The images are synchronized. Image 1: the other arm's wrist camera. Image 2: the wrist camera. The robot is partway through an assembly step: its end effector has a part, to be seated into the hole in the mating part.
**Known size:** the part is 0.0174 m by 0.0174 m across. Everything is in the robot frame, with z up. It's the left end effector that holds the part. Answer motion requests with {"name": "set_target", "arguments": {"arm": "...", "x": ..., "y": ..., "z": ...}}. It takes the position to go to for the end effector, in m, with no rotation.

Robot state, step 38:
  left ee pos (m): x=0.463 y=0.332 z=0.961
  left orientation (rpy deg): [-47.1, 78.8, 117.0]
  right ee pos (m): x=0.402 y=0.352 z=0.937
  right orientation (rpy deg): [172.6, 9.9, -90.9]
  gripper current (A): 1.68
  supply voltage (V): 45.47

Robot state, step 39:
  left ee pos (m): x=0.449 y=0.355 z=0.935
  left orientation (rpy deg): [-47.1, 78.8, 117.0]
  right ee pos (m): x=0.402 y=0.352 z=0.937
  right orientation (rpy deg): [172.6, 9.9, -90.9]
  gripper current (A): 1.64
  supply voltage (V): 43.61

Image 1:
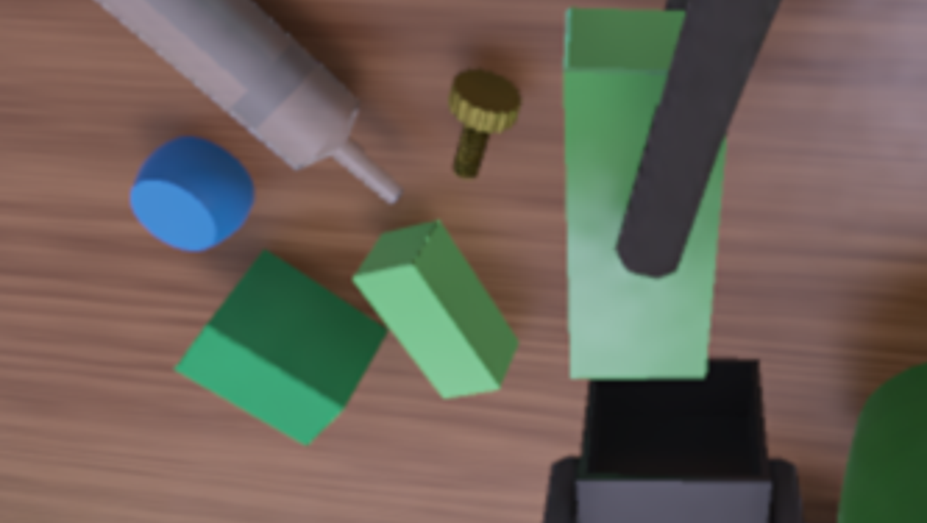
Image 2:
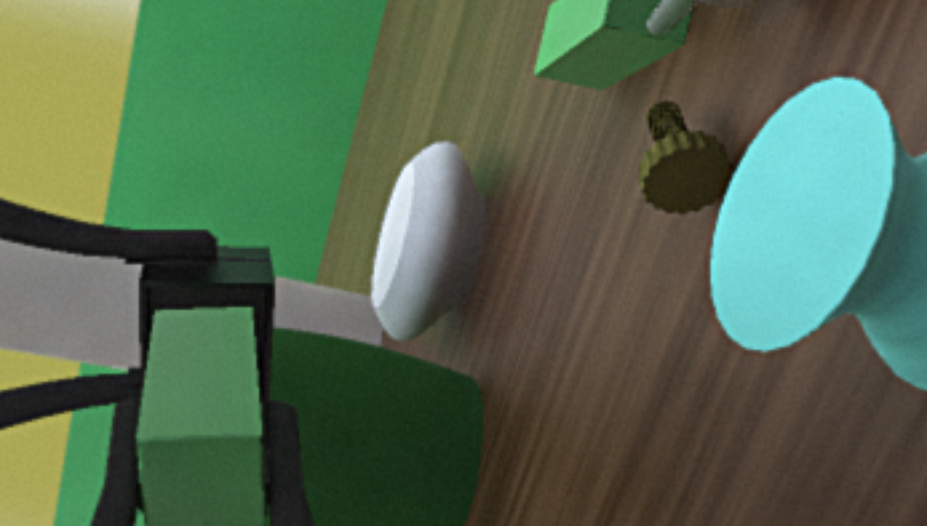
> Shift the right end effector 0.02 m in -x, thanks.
{"name": "set_target", "arguments": {"arm": "right", "x": 0.382, "y": 0.352, "z": 0.937}}

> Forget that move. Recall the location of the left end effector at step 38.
x=0.463 y=0.332 z=0.961
